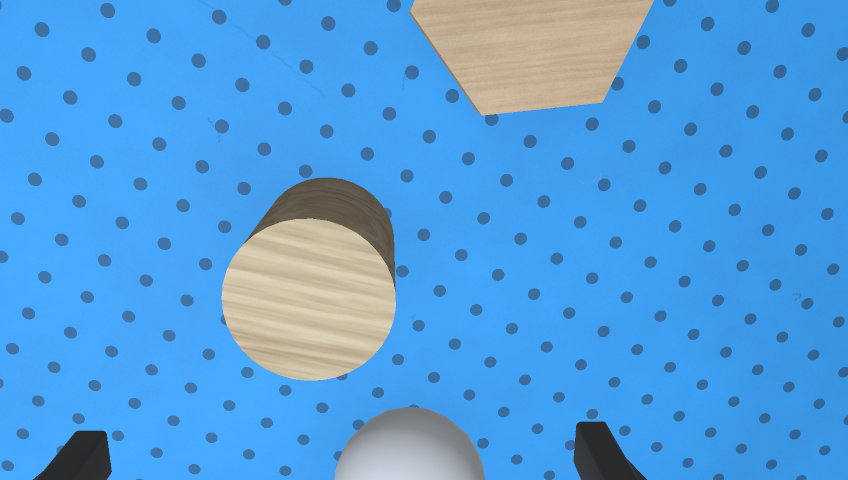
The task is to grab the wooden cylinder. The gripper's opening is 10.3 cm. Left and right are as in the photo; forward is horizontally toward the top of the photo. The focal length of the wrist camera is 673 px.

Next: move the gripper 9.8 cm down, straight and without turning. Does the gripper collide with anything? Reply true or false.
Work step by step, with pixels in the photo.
Path of the gripper's tip: (346, 447) to (362, 293)
Height above the table: 12.7 cm to 2.9 cm
Nothing is in the way.
Answer: false

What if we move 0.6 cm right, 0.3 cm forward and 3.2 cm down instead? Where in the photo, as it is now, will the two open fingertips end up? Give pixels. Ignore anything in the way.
(181, 371) and (566, 365)

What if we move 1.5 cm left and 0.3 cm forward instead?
(37, 442) and (508, 433)

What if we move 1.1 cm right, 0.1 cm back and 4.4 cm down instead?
(212, 365) and (571, 360)

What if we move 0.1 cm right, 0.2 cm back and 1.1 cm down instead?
(134, 431) and (565, 423)

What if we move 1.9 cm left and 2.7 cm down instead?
(76, 392) and (476, 386)

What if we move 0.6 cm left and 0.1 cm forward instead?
(82, 447) and (548, 438)

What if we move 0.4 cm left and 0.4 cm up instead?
(83, 462) and (560, 453)
